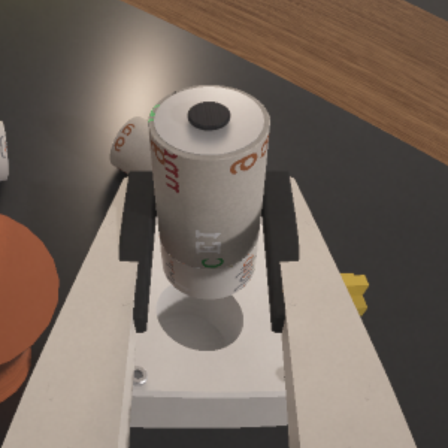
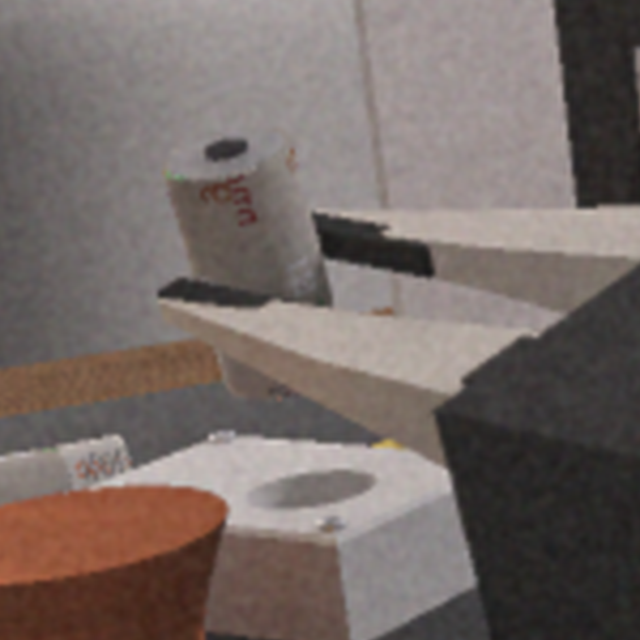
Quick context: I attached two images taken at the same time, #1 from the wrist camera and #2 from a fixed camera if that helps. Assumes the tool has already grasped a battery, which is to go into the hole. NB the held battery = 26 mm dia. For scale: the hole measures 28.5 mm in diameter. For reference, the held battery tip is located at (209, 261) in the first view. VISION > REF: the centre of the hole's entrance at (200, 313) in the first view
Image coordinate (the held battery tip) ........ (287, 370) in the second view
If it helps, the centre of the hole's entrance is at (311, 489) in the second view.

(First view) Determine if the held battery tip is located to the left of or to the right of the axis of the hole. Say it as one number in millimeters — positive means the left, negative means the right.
3.0
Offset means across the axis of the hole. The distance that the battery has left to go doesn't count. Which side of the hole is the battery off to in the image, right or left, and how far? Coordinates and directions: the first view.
Left, 3.0 mm
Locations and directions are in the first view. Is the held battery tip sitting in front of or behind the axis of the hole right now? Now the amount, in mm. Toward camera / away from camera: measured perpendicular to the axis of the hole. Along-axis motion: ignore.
in front, 3.2 mm
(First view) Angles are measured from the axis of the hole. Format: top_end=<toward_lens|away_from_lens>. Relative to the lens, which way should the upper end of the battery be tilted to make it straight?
top_end=away_from_lens
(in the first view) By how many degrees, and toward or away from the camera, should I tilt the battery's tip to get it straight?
9 degrees, toward the camera.
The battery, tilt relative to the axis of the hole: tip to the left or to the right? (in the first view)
right
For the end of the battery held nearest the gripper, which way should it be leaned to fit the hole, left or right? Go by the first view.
right
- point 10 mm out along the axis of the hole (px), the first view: (207, 294)
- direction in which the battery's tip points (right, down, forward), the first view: [0.00, 0.75, 0.66]
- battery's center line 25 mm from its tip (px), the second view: (257, 263)
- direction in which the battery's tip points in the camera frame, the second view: [0.13, 0.87, 0.47]
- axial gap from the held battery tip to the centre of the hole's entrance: 27.6 mm
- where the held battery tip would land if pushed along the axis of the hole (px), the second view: (305, 495)
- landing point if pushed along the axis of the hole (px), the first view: (188, 317)
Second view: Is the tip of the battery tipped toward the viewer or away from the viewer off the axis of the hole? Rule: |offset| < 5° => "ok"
away
